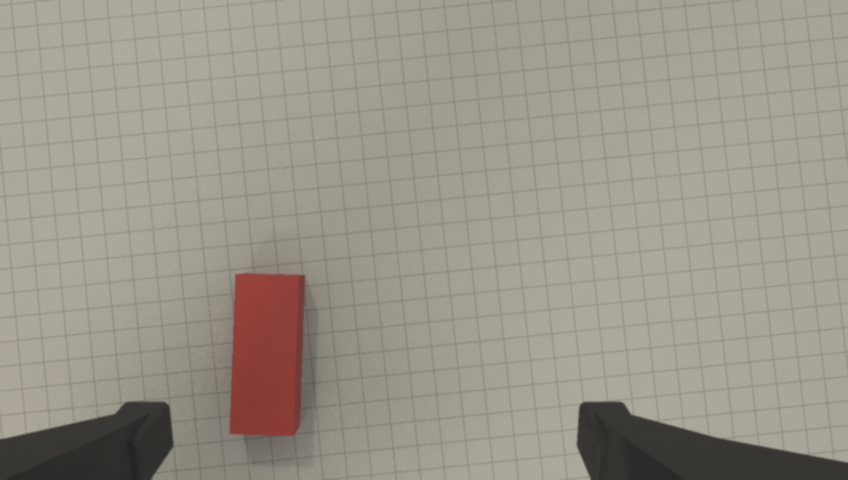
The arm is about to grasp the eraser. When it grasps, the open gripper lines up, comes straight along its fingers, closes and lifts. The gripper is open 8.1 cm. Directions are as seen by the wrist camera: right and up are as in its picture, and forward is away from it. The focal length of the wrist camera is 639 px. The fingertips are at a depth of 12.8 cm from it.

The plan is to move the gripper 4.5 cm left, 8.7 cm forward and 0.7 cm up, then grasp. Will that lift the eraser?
Yes

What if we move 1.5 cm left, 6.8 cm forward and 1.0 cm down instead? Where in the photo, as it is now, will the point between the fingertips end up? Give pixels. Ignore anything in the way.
(344, 393)

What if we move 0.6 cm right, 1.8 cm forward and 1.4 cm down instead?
(406, 463)

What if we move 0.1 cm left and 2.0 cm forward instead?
(377, 400)
